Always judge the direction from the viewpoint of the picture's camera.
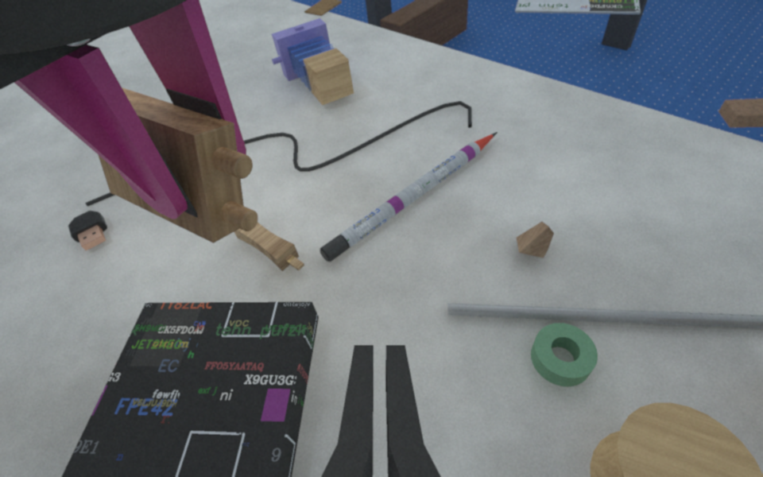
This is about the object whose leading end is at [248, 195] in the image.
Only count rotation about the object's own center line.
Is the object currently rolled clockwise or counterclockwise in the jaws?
clockwise
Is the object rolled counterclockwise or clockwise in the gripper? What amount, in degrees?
clockwise, 19.2°
